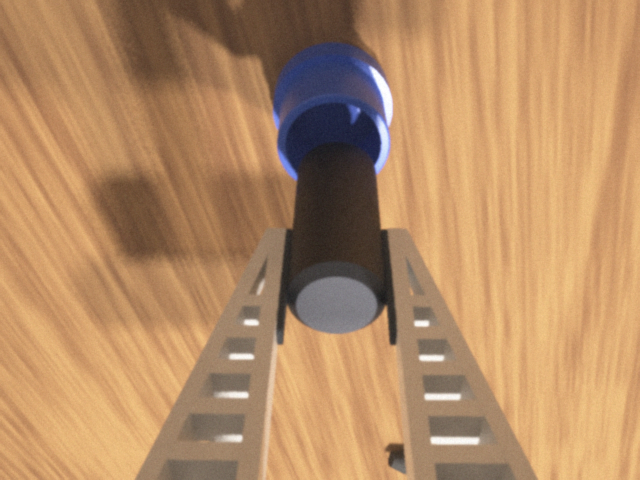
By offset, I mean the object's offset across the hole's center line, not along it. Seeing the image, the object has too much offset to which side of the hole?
The right
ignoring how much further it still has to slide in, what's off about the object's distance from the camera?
it's too far
